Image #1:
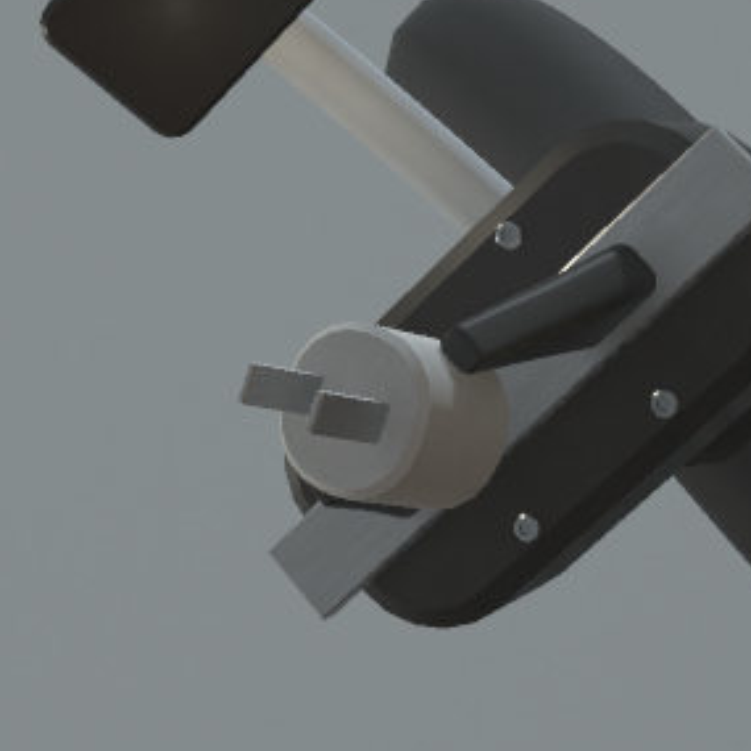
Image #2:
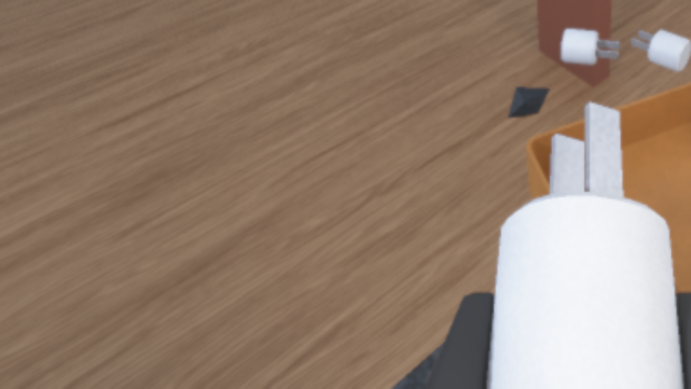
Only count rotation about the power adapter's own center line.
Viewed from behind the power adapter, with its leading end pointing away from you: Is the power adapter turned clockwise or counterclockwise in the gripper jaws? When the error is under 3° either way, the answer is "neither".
clockwise
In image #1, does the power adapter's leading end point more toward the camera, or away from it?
toward
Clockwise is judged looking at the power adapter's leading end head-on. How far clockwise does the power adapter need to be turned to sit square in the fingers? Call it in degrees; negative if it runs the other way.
30
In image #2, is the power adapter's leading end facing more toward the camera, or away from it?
away
